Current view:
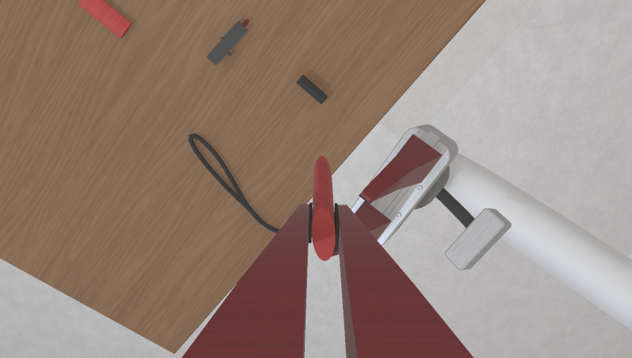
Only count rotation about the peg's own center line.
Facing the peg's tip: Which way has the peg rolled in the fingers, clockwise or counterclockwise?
clockwise
